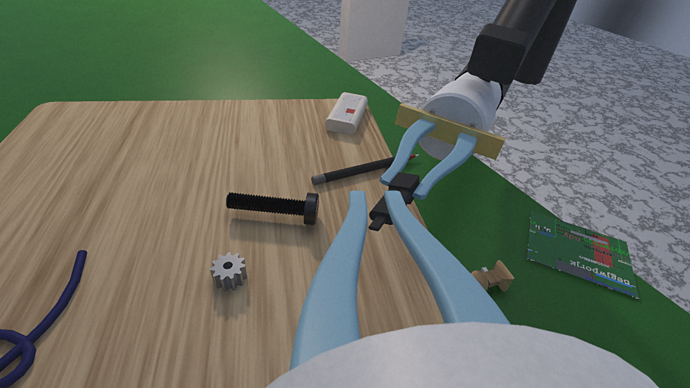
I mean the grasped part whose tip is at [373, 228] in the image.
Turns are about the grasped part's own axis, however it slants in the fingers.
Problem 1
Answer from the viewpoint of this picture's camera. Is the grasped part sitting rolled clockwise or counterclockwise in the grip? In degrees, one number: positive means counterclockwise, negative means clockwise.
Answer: 16

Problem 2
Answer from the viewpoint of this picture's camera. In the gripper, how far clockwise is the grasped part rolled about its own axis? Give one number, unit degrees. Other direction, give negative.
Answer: -16

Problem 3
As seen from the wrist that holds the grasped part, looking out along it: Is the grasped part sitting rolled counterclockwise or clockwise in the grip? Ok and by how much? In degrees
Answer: Clockwise, 16°
